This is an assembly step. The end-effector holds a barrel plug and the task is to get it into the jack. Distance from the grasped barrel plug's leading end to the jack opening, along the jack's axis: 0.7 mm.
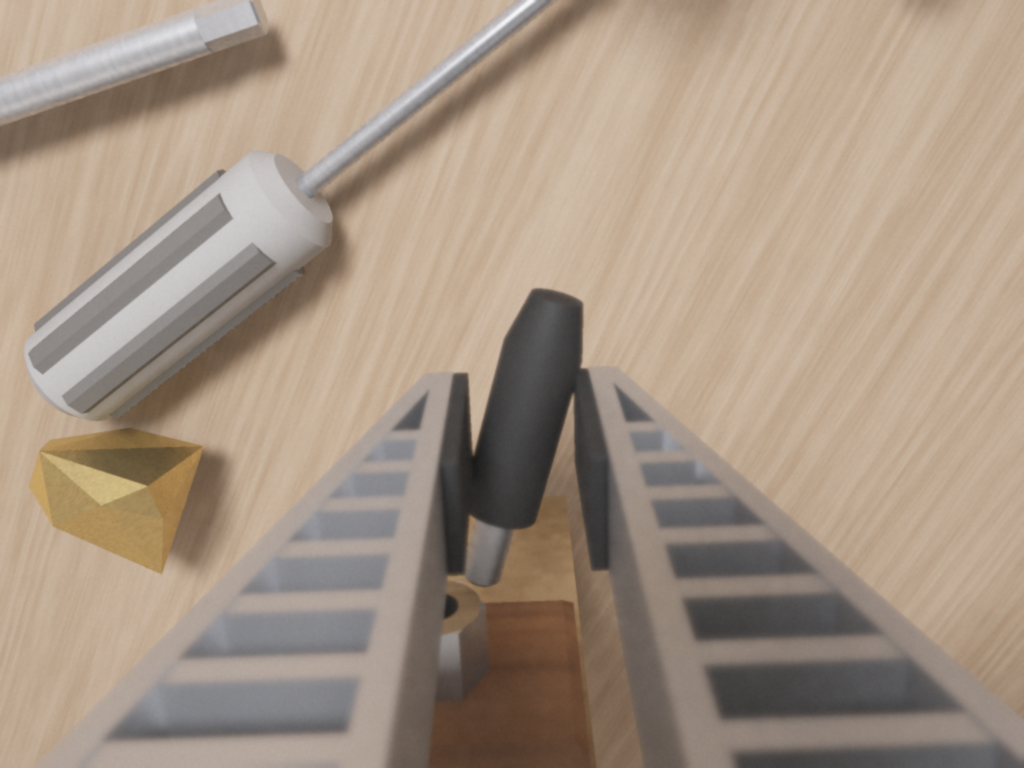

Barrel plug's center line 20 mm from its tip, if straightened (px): (471, 449)
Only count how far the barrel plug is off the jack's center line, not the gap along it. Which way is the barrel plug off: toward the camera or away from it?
Away from the camera, 4.5 mm.
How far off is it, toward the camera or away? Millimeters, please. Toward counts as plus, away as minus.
-4.5 mm
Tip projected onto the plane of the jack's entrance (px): (480, 583)
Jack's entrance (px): (435, 607)
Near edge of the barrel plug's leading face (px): (480, 587)
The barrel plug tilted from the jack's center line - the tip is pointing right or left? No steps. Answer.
Left
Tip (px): (479, 579)
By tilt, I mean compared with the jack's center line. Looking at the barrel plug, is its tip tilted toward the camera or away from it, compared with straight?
toward
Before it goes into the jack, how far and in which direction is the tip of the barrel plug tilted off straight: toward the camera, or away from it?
2° toward the camera
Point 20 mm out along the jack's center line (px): (424, 474)
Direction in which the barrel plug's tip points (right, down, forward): [-0.25, 0.91, 0.32]
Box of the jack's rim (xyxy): [411, 593, 458, 621]
